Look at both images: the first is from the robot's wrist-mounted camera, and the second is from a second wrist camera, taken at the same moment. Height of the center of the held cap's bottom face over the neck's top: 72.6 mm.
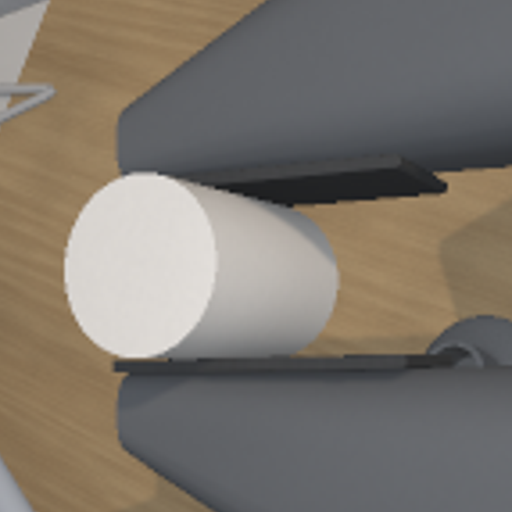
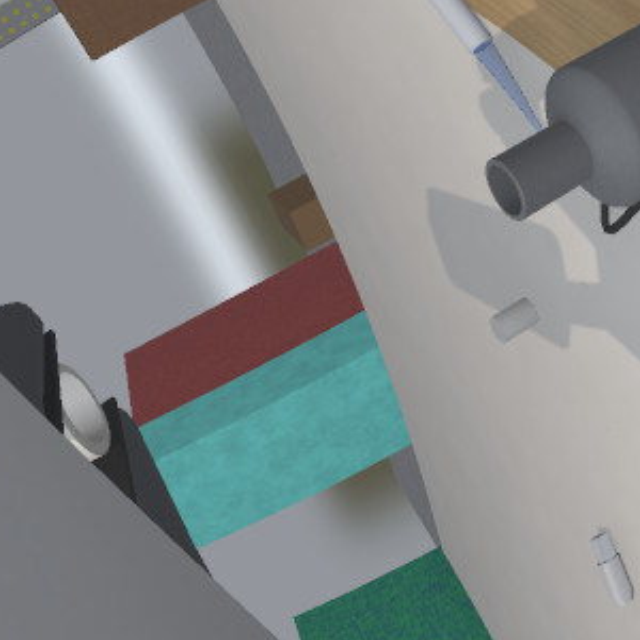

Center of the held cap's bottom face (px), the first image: (269, 282)
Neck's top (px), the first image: (452, 371)
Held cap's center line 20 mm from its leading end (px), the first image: (157, 267)
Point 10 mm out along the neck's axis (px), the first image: (436, 365)
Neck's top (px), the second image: (504, 190)
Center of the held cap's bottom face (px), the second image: (81, 407)
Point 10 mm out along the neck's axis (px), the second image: (454, 219)
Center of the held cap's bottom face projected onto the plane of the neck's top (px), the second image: (502, 181)
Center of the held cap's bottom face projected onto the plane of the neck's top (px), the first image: (453, 361)
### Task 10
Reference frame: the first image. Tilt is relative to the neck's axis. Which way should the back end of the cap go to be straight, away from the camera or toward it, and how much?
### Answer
Toward the camera, 2 degrees.
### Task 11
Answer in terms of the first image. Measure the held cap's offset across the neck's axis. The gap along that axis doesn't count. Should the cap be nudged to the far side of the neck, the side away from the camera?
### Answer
No
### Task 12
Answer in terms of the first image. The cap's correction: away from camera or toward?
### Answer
Toward the camera.
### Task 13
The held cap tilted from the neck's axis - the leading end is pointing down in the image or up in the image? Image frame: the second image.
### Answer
Up
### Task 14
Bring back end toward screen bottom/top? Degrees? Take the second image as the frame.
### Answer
Toward screen top, 2°
